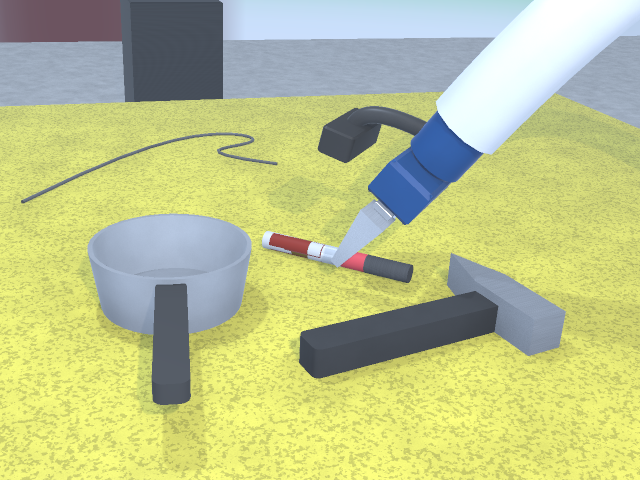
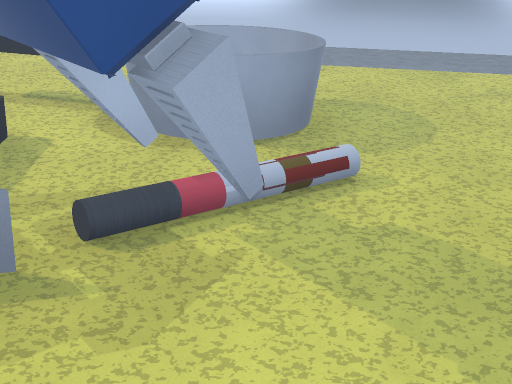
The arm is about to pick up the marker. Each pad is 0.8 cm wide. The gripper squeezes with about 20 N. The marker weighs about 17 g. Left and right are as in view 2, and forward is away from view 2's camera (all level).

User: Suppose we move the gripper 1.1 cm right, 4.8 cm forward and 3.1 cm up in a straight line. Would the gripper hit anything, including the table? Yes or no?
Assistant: No
